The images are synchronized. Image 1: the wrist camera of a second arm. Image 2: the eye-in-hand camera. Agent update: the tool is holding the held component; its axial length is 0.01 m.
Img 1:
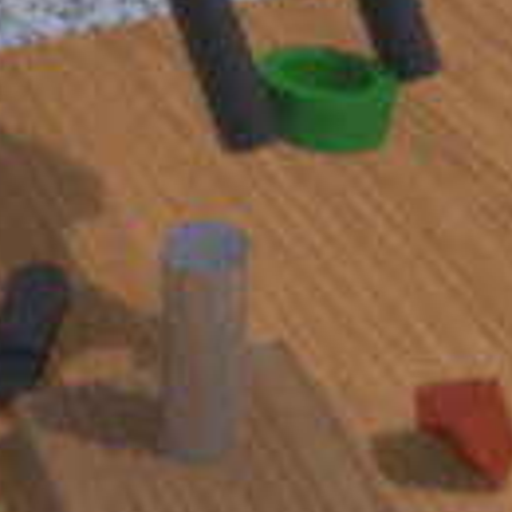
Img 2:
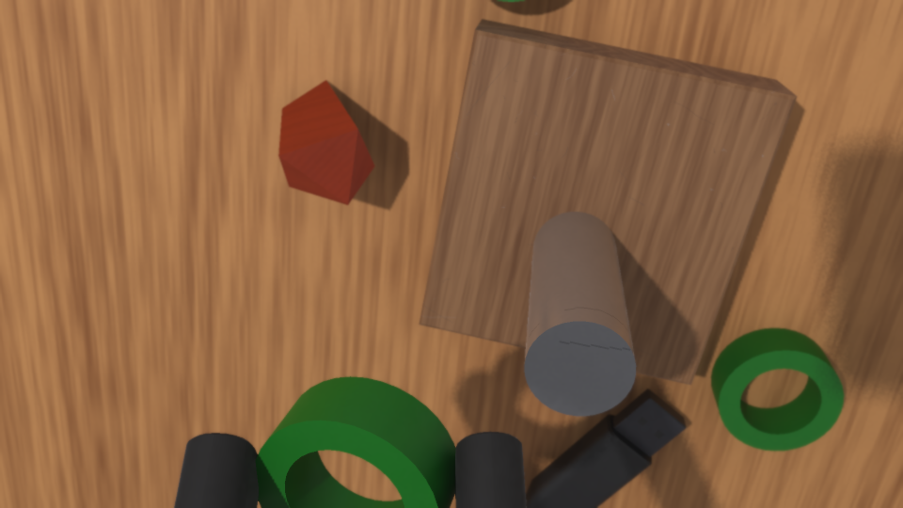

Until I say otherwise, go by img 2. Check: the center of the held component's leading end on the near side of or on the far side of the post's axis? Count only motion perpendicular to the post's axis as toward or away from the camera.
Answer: Far side
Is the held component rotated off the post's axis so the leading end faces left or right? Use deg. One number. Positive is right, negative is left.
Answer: 8
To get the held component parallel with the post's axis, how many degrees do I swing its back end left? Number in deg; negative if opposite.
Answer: -8
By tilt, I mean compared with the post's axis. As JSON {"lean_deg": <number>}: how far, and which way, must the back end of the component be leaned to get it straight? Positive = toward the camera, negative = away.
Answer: {"lean_deg": 3}
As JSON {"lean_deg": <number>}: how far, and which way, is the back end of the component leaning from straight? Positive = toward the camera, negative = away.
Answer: {"lean_deg": -3}
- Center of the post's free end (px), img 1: [206, 246]
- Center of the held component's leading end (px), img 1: [319, 123]
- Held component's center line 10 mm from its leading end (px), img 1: [328, 75]
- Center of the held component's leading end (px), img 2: [371, 453]
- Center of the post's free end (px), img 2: [579, 369]
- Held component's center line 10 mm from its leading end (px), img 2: [345, 500]
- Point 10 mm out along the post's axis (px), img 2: [581, 407]
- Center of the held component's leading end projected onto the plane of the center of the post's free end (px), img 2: [389, 402]
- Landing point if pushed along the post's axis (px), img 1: [316, 182]
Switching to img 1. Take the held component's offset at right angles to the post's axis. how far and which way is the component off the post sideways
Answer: 20.0 mm right
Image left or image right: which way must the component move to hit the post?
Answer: Image left
